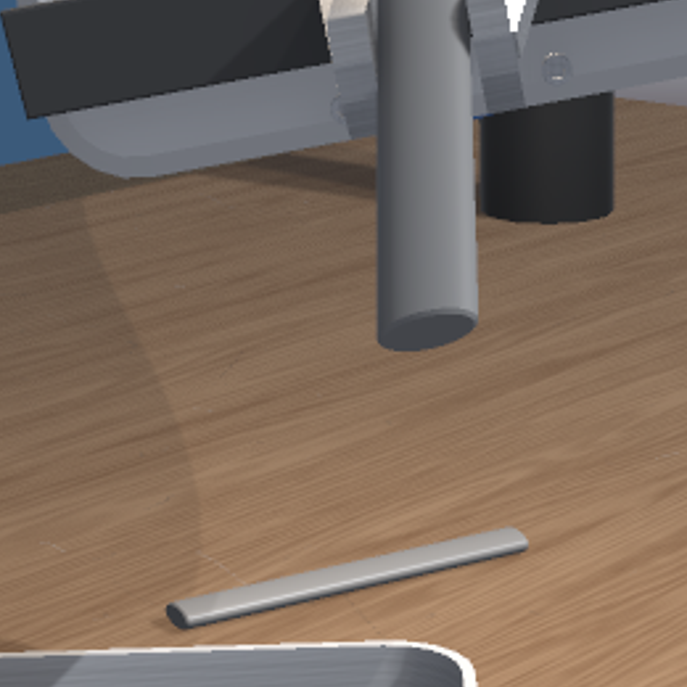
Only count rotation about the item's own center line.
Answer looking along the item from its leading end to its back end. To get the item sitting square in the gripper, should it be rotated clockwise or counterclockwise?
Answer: clockwise
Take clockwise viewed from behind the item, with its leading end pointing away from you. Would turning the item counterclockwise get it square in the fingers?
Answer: yes
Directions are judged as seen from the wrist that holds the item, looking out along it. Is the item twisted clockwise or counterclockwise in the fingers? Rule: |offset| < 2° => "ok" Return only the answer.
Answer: clockwise
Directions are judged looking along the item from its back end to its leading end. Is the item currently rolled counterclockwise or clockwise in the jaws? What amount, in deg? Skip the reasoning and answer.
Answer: clockwise, 12°
